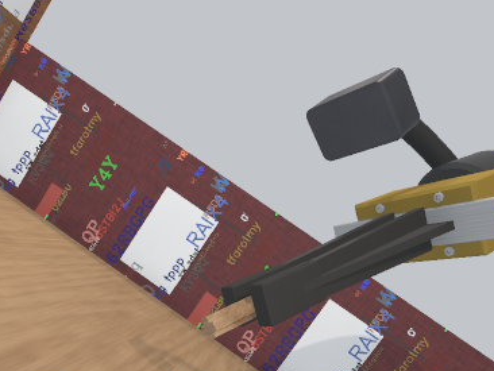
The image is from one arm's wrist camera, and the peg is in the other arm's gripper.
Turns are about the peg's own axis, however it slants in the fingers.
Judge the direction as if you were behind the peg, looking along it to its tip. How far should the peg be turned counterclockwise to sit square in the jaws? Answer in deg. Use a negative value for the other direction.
+14

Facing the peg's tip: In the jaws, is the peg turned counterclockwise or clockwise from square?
Counterclockwise

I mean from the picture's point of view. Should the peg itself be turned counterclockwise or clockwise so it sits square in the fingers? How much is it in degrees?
14° clockwise

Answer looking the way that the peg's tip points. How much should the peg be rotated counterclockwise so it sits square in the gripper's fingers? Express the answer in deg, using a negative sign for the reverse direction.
+14
